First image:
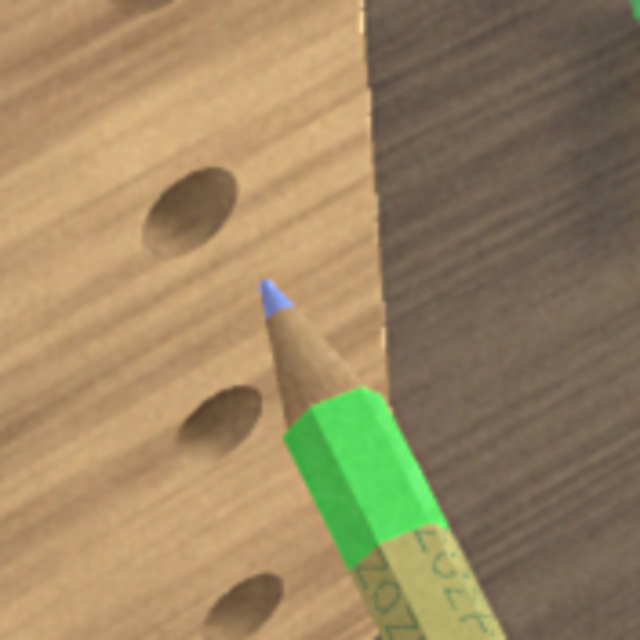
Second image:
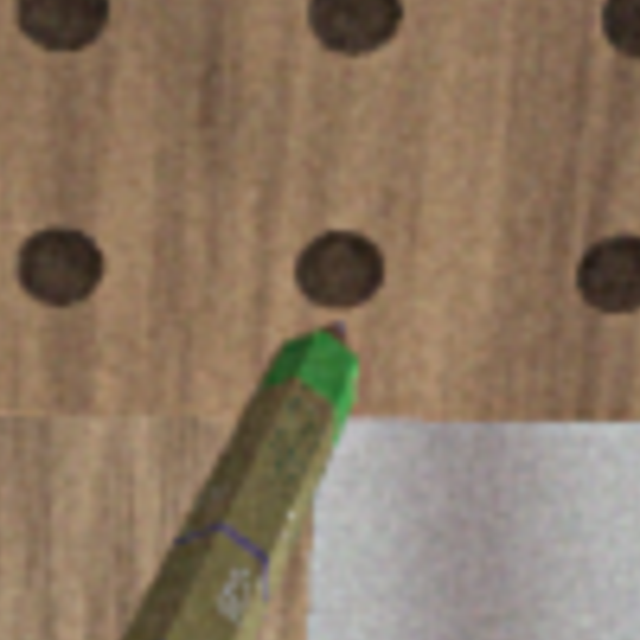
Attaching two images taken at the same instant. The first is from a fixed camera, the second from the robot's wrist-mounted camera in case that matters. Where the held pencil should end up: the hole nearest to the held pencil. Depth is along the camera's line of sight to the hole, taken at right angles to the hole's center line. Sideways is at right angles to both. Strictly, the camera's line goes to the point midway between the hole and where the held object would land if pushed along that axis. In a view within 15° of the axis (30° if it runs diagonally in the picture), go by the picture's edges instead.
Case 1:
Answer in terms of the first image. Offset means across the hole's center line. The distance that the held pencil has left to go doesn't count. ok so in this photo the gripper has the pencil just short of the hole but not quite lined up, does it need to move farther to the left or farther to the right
farther to the left
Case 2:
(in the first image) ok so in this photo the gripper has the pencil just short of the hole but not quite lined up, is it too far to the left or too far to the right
too far to the right
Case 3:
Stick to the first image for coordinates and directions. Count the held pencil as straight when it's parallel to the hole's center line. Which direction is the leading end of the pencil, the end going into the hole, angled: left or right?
right
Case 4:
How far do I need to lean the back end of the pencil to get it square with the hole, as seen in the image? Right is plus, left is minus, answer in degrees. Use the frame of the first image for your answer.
15°
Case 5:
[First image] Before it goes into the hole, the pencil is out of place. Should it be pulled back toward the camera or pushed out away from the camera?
Pulled back
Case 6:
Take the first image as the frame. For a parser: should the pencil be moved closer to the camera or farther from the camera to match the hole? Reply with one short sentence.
It should be moved closer to the camera.
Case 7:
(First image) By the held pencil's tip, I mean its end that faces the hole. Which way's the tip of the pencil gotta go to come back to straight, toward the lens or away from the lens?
Away
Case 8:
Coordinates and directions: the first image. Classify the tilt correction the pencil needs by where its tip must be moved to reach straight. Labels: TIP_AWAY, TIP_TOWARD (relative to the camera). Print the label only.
TIP_AWAY
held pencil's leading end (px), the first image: x=264, y=282
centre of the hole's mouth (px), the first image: x=190, y=213
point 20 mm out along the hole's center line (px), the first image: x=331, y=367
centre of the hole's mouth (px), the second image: x=339, y=270
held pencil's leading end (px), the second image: x=339, y=324
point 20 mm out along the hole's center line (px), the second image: x=362, y=375
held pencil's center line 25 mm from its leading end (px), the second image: x=292, y=422
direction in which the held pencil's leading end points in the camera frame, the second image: [0.30, -0.17, 0.94]
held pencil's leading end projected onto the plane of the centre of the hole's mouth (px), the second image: x=329, y=279
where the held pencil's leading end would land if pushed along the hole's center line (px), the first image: x=202, y=215
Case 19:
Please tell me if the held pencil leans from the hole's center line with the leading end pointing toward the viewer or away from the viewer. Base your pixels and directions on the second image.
away
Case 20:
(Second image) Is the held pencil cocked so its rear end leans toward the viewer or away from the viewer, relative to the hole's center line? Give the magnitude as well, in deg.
13 degrees toward
